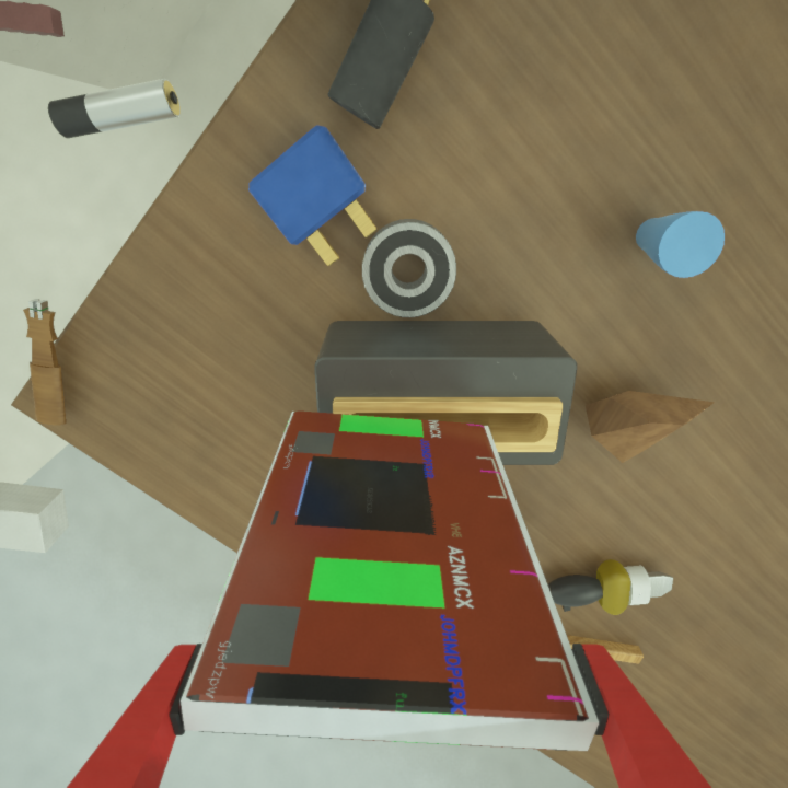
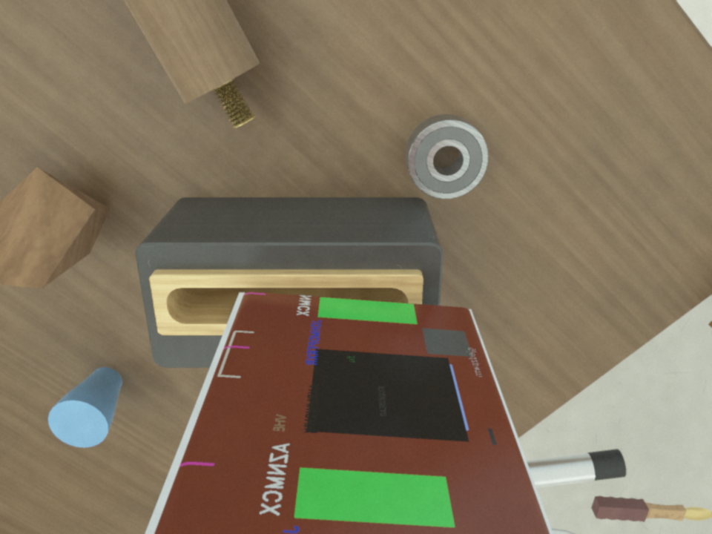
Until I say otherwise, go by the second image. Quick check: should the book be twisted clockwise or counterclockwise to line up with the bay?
counterclockwise

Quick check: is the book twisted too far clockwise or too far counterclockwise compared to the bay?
clockwise

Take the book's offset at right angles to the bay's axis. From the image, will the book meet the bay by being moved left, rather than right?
Yes

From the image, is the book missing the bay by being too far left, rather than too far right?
No

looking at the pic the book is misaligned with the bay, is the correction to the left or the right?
to the left

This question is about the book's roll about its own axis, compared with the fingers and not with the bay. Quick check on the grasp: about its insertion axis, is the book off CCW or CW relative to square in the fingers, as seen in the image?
CW

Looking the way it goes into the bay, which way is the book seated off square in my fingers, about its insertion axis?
Clockwise

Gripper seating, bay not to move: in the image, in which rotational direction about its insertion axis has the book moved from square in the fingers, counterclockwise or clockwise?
Clockwise
